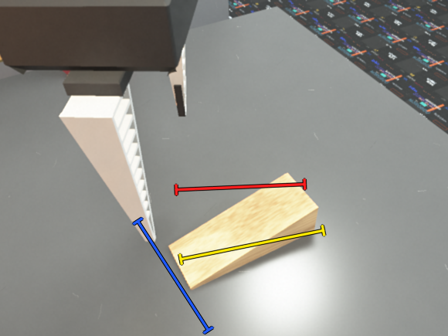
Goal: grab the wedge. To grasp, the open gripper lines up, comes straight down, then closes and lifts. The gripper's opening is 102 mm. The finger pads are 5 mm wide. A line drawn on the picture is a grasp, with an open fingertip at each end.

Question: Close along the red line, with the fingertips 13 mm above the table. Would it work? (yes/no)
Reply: no
